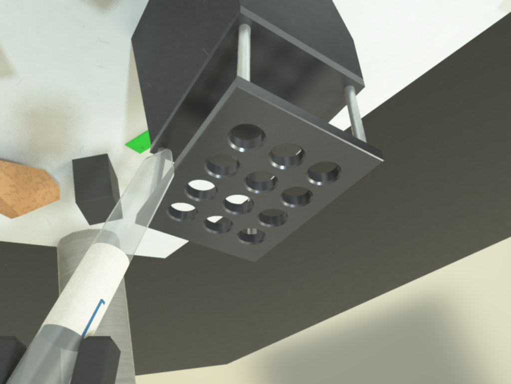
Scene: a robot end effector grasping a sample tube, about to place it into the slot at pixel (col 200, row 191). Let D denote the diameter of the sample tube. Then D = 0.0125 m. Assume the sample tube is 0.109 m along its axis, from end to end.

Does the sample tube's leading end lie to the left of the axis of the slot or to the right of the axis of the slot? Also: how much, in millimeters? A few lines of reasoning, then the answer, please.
Leading end at (167, 152), slot at (200, 191)
Gap along the axis ≈ 4.0 mm
Pushed straight in, it lands at (169, 144)
Its miss has a component of 37.5 px to the left
Scale that way ≈ 2.39 px/mm
Offset = 37.5 / 2.39 = 15.7 mm
Final answer: Left, 15.7 mm
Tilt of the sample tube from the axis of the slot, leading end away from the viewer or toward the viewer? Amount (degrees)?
Away, 7°
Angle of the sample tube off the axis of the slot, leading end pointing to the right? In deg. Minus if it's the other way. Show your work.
Leading end at (167, 152)
50 mm back along its center line: (114, 246)
If it were straight, that would be at (148, 264)
The difference has a component of 34.4 px to the left
At about 3.27 px/mm, that's 34.4 / 3.27 = 10.5 mm
Its back end leans asin(10.5 / 50) = 12° that way, so its leading end points to the right
Final answer: 12
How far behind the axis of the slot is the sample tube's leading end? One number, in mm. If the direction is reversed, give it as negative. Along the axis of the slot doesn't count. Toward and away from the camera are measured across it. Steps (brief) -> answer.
Leading end at (167, 152), slot at (200, 191)
Gap along the axis ≈ 4.0 mm
Pushed straight in, it lands at (169, 144)
Its miss has a component of 41.3 px toward the viewer
Scale that way ≈ 1.56 px/mm
Offset = 41.3 / 1.56 = 26.5 mm
Final answer: -26.5
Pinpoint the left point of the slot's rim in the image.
(185, 189)
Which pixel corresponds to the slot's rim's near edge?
(202, 181)
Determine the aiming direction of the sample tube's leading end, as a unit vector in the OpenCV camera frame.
[0.18, -0.65, 0.74]
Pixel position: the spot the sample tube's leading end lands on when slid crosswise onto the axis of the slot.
(200, 198)
